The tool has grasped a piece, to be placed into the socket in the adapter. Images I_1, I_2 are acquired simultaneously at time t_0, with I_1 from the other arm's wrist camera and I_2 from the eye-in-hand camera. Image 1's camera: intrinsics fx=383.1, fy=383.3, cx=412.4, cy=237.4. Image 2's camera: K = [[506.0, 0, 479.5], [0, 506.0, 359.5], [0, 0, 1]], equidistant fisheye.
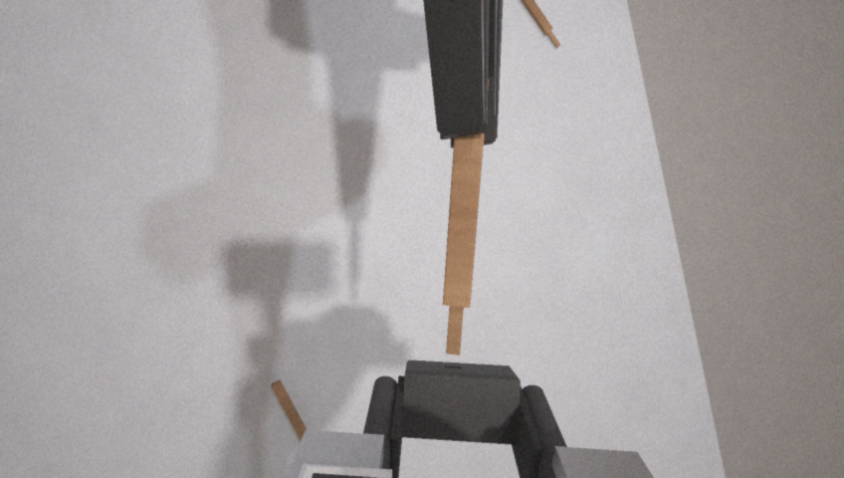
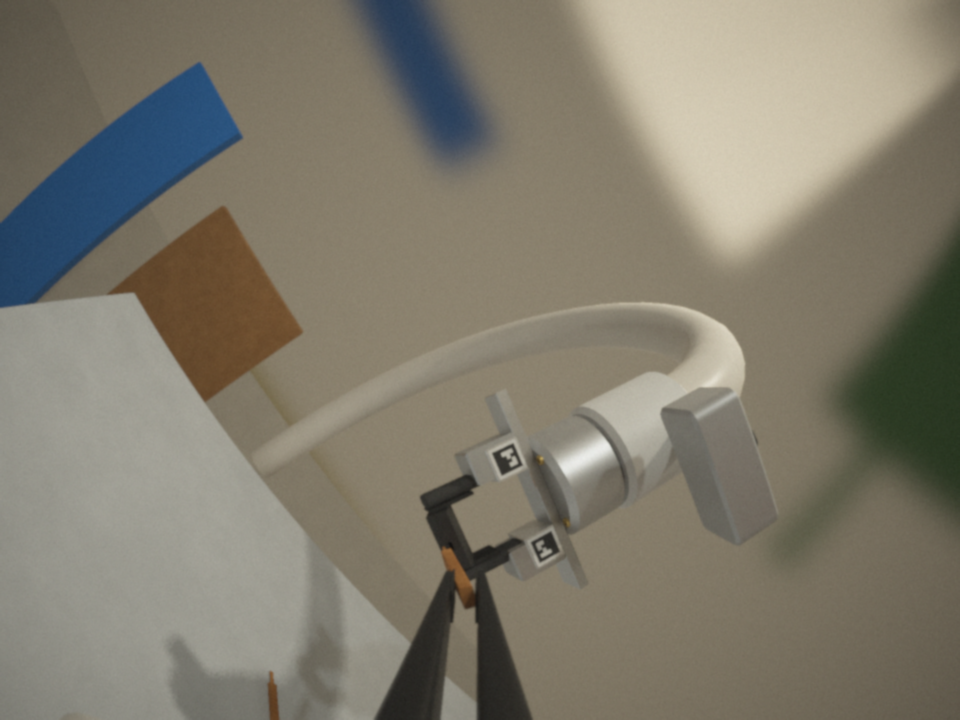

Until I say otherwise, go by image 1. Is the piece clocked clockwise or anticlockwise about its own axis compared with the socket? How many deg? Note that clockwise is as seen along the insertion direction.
Can't tell exactly from this view: somewhere between 12.0 degrees clockwise and 16.0 degrees anticlockwise. A closer look or another angle would help.
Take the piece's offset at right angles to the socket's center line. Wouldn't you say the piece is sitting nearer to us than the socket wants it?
No
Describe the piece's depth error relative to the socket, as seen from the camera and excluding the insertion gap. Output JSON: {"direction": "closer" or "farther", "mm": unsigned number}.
{"direction": "farther", "mm": 3}
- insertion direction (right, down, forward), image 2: [0.00, 0.07, 1.00]
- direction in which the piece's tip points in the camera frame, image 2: [-0.17, 0.16, 0.97]
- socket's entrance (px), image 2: [451, 546]
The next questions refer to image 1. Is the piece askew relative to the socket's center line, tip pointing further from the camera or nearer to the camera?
further
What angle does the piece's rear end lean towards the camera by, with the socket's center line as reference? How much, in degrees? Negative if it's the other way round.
11.1
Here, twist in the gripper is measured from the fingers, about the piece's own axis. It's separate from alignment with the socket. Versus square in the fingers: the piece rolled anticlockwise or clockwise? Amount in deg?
Can't tell exactly from this view: somewhere between 4.0 degrees clockwise and 24.0 degrees anticlockwise. A closer look or another angle would help.
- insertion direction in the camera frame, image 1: [-0.05, 1.00, -0.04]
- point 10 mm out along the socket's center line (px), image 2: [449, 553]
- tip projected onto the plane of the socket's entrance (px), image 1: [452, 363]
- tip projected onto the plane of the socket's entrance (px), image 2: [444, 548]
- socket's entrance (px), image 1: [452, 367]
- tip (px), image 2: [444, 550]
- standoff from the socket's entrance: 3 mm
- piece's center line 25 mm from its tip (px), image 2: [450, 563]
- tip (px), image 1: [452, 353]
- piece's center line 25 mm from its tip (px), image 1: [459, 266]
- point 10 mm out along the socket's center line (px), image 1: [454, 330]
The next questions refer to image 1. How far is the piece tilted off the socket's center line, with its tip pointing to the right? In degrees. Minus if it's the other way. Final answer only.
-1.6
